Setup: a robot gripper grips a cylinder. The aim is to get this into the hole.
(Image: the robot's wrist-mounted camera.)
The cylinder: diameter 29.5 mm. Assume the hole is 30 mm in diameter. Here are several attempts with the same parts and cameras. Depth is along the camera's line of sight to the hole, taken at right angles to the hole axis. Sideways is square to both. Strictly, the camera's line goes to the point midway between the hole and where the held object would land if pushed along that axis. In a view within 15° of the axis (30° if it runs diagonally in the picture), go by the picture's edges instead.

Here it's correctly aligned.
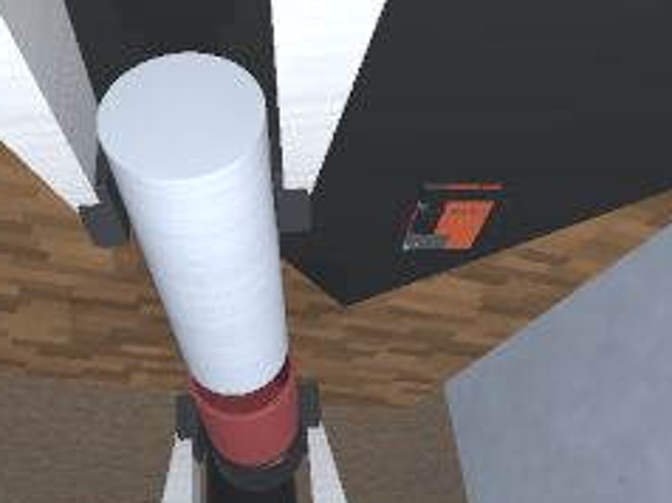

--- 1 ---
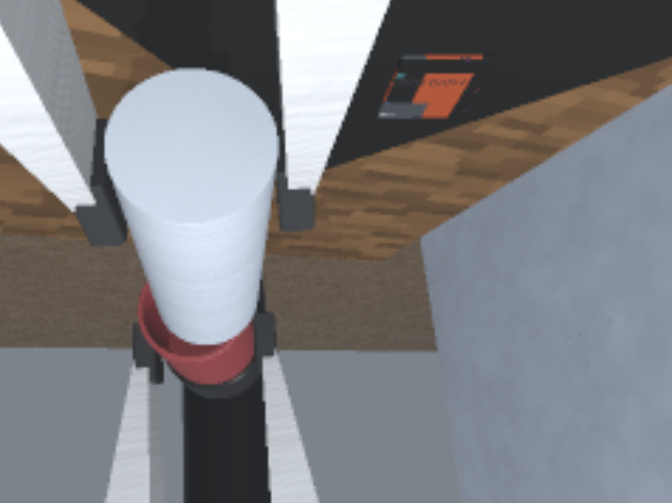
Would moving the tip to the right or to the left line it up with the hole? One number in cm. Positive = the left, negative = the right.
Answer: +0.5
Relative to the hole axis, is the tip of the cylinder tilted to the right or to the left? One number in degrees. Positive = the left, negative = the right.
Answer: +5
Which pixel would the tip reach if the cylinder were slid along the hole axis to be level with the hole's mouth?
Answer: [209, 299]
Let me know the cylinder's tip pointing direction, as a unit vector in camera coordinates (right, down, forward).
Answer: [-0.11, 0.35, 0.93]

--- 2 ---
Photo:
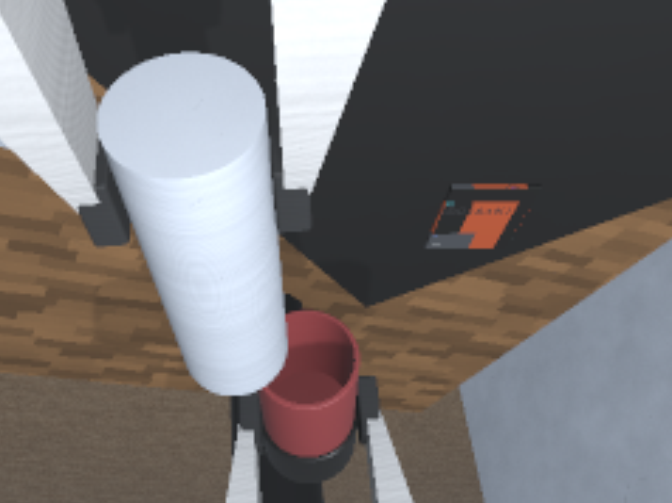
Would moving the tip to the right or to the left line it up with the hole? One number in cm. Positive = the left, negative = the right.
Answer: -2.0
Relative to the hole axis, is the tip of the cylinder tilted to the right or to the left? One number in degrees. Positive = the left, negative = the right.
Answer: 0
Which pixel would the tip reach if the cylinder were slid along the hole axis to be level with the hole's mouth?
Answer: [241, 370]
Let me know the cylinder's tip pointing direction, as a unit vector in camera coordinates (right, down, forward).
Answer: [0.00, 0.55, 0.83]

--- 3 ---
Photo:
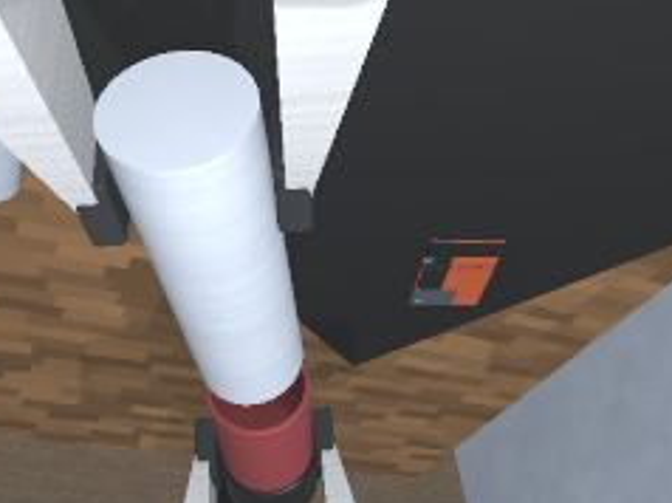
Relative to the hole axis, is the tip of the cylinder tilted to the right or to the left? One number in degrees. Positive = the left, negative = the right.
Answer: -3
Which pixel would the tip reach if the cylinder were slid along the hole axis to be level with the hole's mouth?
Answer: [258, 398]
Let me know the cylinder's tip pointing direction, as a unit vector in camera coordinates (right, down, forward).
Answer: [0.06, 0.58, 0.81]

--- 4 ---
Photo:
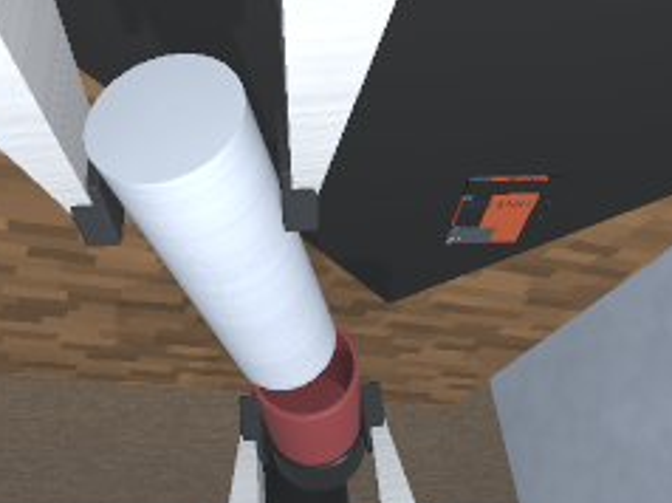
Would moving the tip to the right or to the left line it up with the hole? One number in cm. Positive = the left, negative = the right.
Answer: -0.4
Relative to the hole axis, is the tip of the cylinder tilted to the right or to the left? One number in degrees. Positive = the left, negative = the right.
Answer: -7
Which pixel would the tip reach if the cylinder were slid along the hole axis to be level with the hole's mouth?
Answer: [289, 361]
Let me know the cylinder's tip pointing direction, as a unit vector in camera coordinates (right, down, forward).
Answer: [0.18, 0.53, 0.83]

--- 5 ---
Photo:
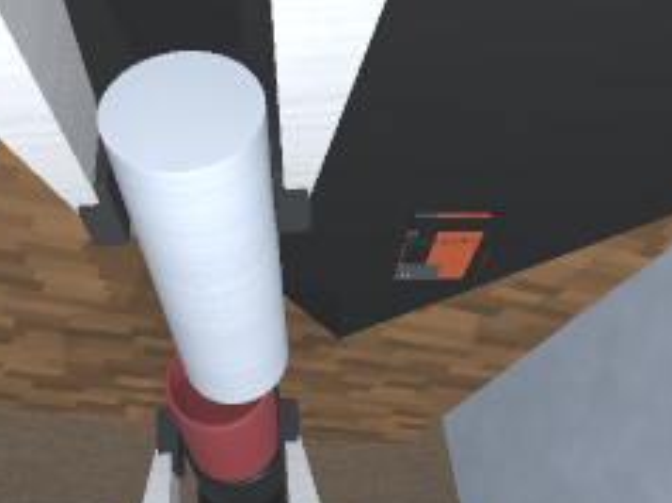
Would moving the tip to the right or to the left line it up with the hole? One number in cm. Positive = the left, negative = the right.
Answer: +0.7
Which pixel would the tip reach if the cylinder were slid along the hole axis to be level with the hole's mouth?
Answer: [242, 384]
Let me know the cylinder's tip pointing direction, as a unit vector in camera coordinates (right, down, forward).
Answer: [0.01, 0.58, 0.82]

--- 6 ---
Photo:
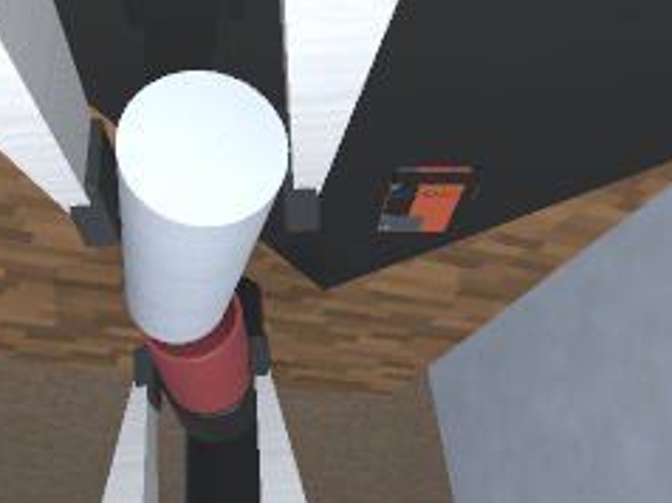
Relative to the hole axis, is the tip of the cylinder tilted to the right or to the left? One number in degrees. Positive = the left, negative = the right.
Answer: +7
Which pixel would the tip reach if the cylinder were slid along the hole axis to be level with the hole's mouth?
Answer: [190, 329]
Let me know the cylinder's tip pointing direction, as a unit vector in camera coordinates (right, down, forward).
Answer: [-0.22, 0.34, 0.92]

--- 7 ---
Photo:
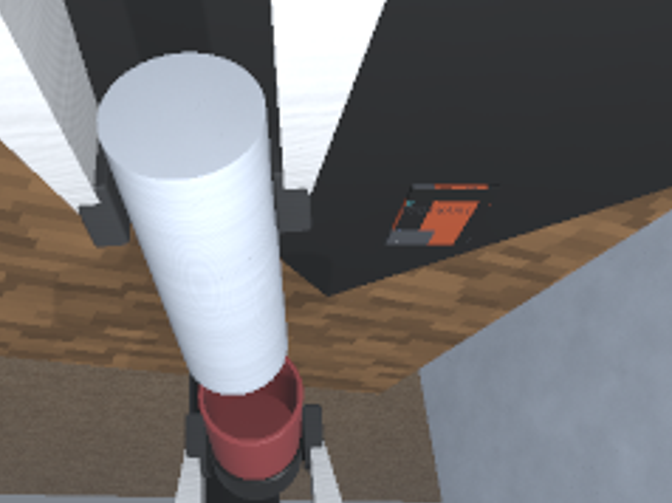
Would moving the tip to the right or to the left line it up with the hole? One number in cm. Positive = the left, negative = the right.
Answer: -0.3
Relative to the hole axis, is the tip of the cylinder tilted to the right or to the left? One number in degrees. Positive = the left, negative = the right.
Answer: -2
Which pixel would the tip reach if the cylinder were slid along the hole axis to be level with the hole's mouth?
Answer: [240, 378]
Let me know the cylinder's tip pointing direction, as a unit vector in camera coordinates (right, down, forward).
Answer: [0.00, 0.55, 0.84]
